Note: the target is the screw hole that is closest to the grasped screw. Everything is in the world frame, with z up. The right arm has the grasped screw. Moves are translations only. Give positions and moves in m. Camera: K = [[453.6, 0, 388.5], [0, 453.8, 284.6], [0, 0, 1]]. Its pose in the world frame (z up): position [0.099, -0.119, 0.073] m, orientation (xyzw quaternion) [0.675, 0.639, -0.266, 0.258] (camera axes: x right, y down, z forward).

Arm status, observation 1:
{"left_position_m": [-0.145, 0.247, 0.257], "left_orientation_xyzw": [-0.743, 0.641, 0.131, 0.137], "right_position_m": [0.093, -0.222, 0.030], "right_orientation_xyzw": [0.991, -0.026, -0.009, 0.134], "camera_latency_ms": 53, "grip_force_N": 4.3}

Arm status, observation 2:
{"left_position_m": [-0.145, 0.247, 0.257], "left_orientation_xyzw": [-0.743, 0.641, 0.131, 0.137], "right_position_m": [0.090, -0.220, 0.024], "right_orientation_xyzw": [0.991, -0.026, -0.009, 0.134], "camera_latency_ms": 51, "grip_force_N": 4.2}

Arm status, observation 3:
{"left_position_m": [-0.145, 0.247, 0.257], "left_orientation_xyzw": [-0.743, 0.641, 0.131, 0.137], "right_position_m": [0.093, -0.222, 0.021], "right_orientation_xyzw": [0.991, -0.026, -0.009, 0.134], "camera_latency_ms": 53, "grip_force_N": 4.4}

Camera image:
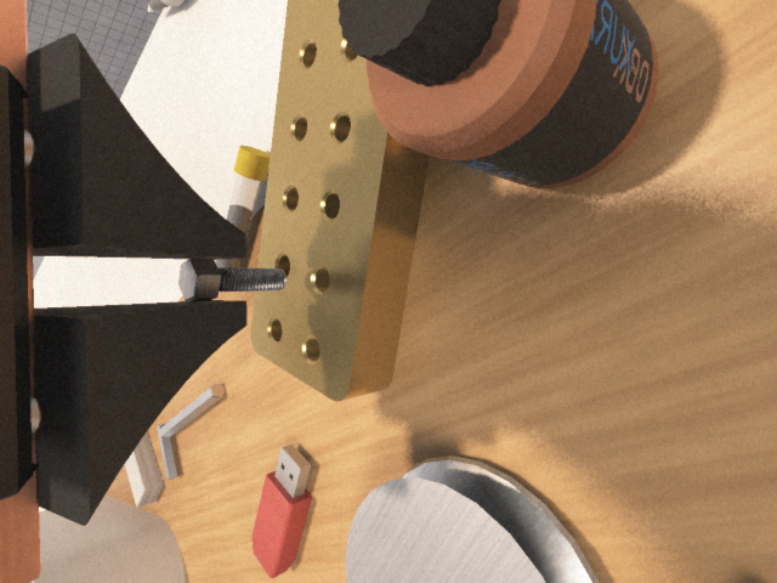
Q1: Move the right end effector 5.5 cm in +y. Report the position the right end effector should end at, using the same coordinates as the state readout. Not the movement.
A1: [0.093, -0.167, 0.021]
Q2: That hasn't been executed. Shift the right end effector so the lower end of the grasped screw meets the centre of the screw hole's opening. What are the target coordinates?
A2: [0.093, -0.216, 0.012]
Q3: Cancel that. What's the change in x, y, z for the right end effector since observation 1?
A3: [0.000, 0.000, -0.009]
